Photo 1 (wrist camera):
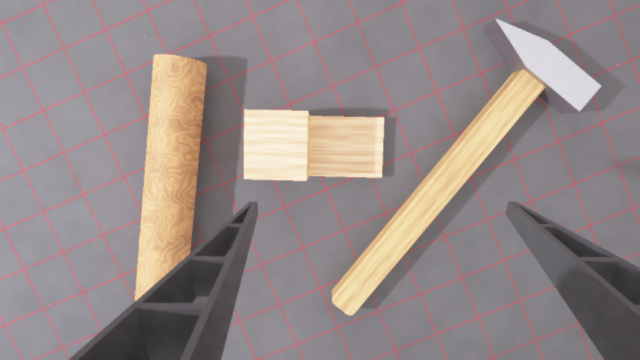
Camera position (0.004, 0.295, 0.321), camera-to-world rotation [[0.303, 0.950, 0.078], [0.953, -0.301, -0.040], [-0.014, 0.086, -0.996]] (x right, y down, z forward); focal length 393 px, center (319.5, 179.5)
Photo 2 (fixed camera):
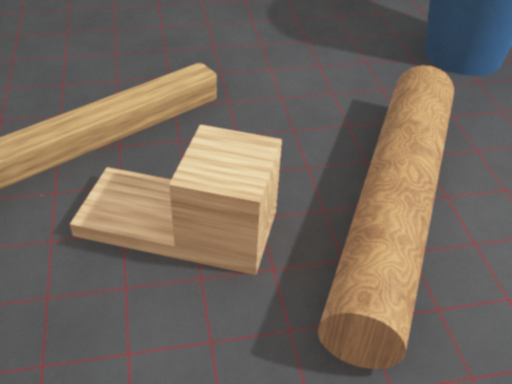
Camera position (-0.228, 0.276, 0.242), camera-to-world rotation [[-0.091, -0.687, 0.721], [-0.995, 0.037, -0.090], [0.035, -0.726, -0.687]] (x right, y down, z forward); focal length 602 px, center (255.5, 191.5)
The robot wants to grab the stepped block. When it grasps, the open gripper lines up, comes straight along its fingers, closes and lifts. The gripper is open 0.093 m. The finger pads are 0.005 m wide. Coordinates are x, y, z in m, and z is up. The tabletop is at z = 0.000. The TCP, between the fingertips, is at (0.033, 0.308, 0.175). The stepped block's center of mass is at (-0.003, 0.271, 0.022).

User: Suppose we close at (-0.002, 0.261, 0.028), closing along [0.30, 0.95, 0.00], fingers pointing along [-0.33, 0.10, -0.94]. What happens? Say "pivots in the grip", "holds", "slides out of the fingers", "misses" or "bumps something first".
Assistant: holds
